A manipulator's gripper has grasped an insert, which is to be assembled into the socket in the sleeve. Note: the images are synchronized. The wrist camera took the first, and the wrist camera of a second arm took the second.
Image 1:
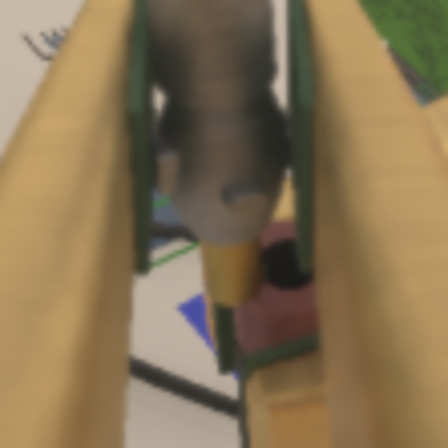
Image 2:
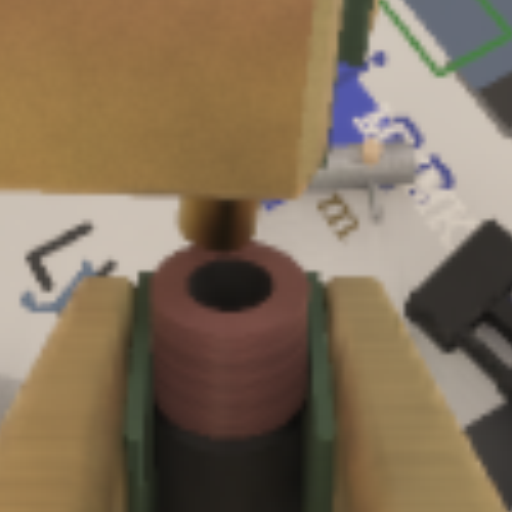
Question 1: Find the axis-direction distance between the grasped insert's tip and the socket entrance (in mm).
1
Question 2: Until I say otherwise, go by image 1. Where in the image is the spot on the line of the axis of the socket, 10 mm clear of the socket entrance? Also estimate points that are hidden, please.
[287, 189]
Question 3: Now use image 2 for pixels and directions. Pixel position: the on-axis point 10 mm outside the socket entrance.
[229, 160]
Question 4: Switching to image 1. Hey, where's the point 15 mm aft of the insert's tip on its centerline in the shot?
[223, 150]
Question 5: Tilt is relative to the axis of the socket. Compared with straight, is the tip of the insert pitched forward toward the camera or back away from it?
The tip is pitched forward toward the camera.
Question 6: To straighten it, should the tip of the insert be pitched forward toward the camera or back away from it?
The tip should be pitched back away from the camera.
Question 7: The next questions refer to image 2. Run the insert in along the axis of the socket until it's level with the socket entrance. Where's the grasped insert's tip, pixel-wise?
[214, 236]
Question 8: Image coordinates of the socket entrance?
[229, 284]
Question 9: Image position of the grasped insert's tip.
[214, 229]
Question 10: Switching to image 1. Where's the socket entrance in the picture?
[288, 264]
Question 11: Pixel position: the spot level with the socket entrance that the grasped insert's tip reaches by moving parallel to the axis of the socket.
[234, 288]
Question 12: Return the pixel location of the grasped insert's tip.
[234, 284]
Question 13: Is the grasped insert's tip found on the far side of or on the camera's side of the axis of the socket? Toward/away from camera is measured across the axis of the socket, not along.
Camera's side
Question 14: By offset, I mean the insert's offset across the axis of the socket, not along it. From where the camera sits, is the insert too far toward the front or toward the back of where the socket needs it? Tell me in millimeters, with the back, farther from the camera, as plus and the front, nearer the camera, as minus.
-3 mm
